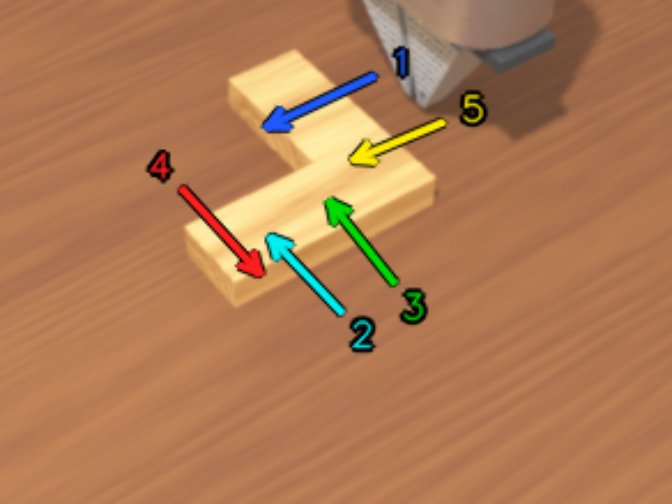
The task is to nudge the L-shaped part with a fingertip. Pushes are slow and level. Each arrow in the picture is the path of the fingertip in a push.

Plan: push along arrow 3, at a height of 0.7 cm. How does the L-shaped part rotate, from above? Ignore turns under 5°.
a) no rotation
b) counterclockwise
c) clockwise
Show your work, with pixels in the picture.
The push goes from [394, 282] to [330, 202].
In the picture, it goes mostly up.
The center of mass is at [308, 175].
The push's line passes through the center of mass.
Pushing up, through the center of mass, slides it with almost no turn.
Answer: a
